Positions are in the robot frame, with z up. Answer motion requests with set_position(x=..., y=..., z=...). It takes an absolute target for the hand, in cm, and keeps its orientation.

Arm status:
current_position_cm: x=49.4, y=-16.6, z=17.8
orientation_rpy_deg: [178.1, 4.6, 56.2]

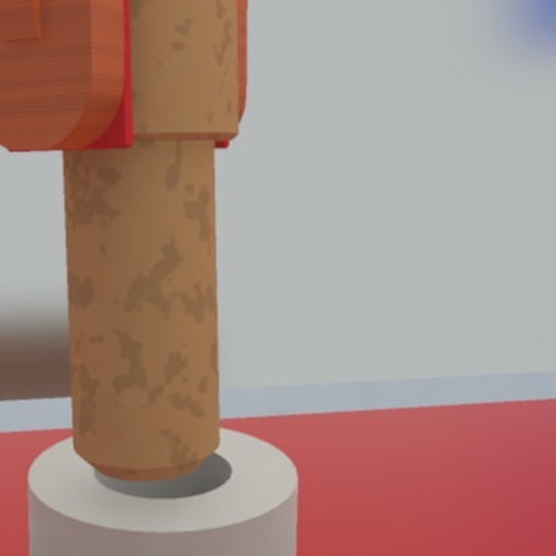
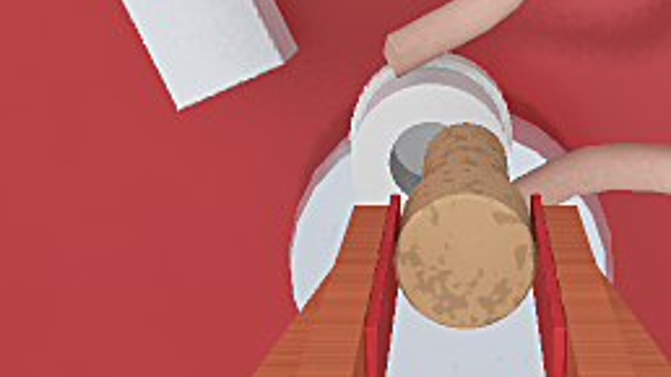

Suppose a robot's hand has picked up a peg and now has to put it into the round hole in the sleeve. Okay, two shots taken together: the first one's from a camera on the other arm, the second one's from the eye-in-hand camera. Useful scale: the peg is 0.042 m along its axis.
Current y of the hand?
-16.6
